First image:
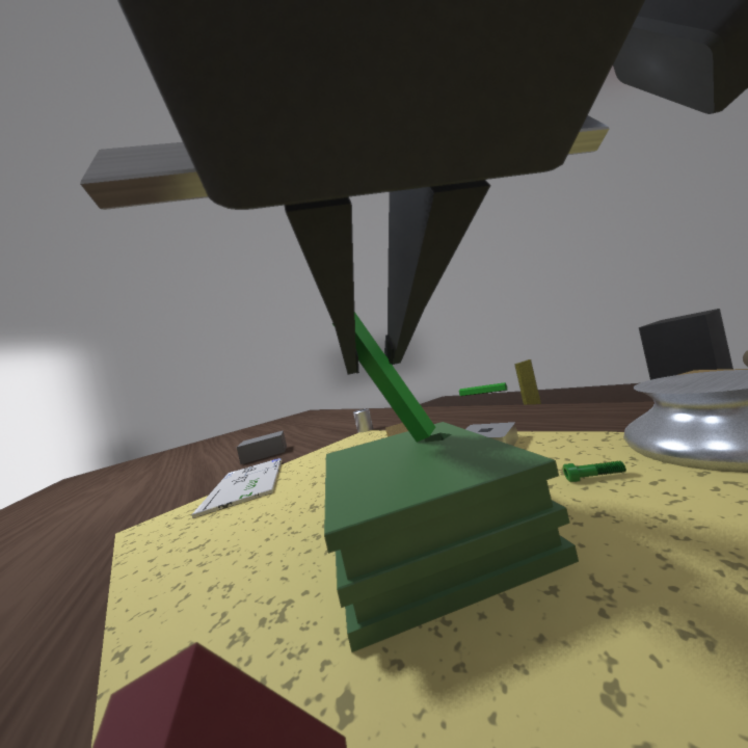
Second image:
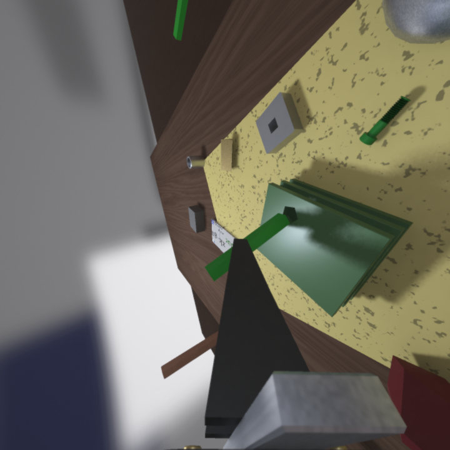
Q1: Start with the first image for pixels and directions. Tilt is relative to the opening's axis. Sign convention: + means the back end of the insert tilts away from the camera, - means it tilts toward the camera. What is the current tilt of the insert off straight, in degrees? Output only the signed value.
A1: -7
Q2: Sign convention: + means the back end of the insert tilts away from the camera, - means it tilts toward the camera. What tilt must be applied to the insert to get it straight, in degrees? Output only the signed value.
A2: +7
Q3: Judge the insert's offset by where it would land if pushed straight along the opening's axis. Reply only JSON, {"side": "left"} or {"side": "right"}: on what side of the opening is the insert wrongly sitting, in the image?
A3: {"side": "left"}
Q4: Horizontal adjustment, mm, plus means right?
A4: 6.1 mm
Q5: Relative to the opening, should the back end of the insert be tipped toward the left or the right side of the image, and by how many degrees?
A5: Toward the right side, 21 degrees
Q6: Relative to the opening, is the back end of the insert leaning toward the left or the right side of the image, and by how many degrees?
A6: Toward the left side, 21 degrees
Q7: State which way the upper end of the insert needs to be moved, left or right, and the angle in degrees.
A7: Right, 21 degrees
